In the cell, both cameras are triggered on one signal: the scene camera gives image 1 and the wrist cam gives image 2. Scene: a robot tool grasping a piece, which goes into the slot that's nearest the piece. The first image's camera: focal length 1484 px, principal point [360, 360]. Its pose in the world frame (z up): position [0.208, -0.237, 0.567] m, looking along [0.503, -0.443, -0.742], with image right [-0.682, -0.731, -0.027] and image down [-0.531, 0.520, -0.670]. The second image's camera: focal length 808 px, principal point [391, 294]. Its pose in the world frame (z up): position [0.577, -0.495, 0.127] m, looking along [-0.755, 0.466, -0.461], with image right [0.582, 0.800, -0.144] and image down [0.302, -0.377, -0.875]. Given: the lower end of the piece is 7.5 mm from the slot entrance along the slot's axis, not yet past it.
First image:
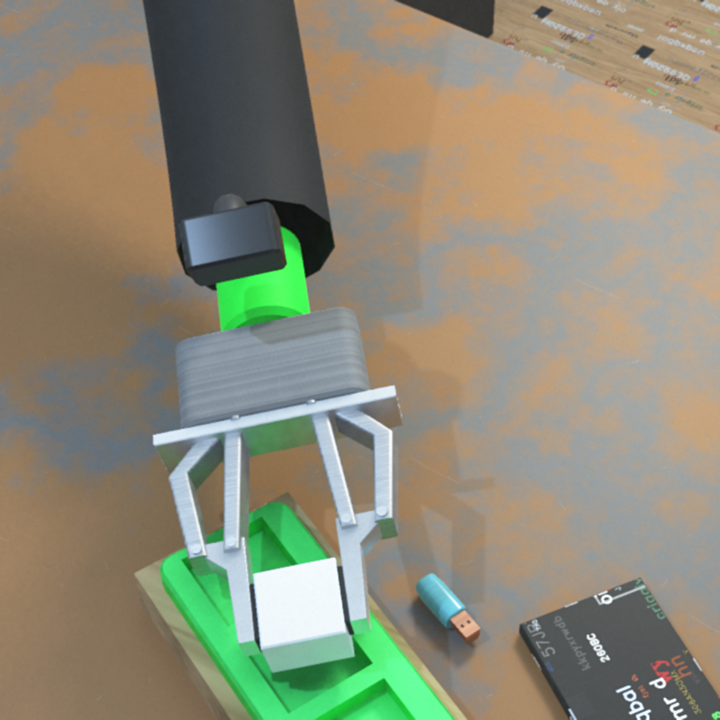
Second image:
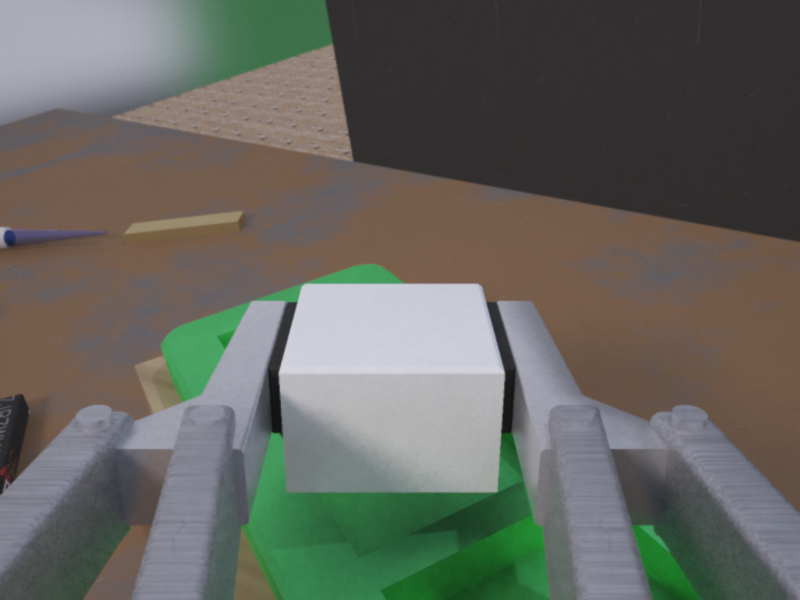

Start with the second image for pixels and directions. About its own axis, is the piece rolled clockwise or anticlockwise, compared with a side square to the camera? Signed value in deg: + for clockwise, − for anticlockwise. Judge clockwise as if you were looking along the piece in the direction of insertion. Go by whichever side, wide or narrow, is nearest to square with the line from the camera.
0
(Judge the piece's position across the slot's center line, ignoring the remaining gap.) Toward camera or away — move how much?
6 mm away from the camera.
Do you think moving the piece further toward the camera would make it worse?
Yes
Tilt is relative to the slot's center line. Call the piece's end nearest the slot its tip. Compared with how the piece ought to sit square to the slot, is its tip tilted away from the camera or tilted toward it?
Toward it
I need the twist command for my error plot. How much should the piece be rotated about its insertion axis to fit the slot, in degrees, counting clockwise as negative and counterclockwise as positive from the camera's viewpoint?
26°
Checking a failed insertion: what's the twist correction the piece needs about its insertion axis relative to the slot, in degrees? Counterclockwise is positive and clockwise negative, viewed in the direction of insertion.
26°
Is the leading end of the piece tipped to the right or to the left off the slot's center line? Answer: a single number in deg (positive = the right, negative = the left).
-9
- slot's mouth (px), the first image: [304, 651]
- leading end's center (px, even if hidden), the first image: [309, 627]
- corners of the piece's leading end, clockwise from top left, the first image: [266, 600], [342, 585], [352, 655], [274, 671]
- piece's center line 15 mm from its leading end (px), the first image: [302, 611]
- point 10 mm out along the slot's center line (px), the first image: [303, 639]
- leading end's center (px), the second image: [391, 437]
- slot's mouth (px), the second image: [411, 445]
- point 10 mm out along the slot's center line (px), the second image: [404, 403]
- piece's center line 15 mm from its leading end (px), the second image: [391, 364]
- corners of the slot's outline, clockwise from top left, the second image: [278, 432], [450, 362], [563, 460], [359, 558]
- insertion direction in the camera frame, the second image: [0.14, 0.88, 0.46]
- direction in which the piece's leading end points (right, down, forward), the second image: [0.00, 0.92, 0.39]
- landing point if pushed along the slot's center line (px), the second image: [397, 469]
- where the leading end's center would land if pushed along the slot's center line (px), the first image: [310, 637]
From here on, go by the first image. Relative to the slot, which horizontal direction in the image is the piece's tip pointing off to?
Right
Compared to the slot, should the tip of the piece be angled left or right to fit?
Left.
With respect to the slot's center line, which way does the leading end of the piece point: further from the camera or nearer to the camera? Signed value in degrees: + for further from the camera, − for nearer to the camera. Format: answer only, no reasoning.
5
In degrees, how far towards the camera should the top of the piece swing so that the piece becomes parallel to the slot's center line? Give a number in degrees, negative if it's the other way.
-5
